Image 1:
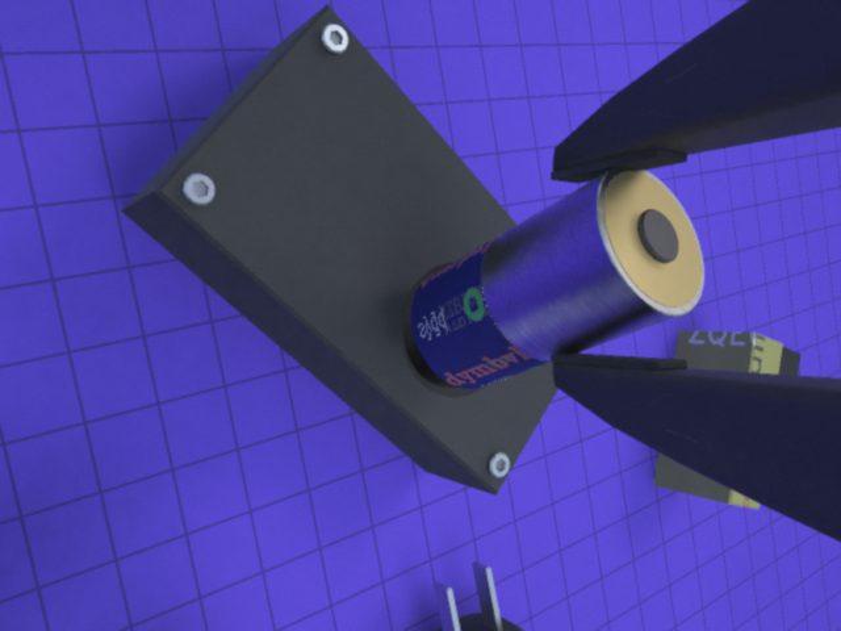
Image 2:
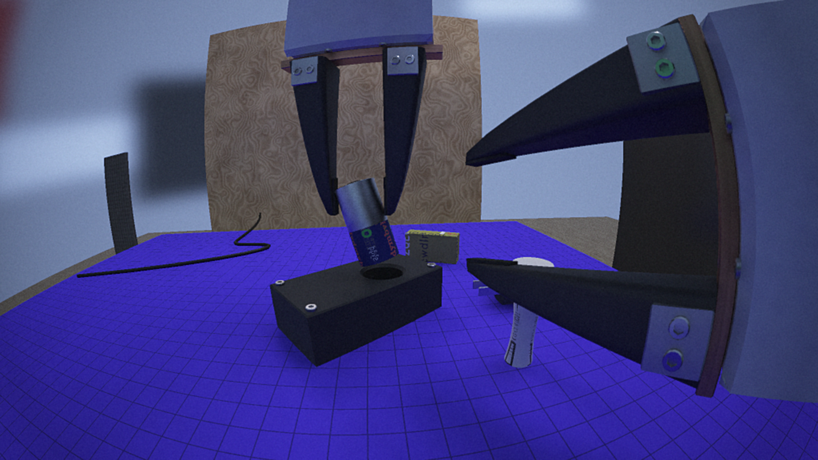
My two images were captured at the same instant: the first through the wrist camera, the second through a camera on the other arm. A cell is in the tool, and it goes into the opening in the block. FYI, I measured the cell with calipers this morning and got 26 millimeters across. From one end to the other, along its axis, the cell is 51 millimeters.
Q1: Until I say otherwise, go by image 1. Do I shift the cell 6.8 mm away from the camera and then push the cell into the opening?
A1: No. Swing the cell's back end 18 degrees down in the image and 4 degrees towards the camera, pivoting on its tip. Then make that move, and guide it straight in.
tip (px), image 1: (460, 329)
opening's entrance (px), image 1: (457, 329)
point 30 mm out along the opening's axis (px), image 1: (548, 332)
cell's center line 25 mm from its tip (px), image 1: (543, 289)
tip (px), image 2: (379, 259)
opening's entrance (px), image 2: (382, 271)
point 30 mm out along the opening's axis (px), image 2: (381, 226)
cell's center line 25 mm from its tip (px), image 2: (366, 222)
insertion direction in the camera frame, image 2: [0.01, 0.97, 0.23]
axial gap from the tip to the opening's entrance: 10.4 mm
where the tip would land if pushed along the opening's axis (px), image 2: (380, 274)
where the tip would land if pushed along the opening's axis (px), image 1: (432, 328)
